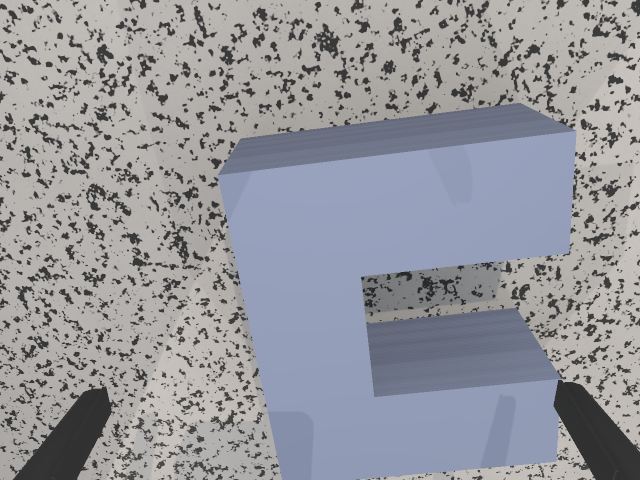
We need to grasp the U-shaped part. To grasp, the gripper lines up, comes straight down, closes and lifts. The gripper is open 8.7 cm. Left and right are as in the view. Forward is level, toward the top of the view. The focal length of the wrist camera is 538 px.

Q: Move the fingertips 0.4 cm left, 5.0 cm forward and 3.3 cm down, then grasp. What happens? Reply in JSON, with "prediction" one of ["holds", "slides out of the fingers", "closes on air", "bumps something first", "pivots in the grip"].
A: {"prediction": "closes on air"}

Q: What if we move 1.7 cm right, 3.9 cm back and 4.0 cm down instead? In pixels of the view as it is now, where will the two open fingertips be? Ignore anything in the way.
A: (236, 413) and (534, 409)

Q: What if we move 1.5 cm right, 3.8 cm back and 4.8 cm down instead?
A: (233, 392) and (519, 388)

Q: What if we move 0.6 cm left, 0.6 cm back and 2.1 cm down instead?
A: (119, 358) and (488, 352)
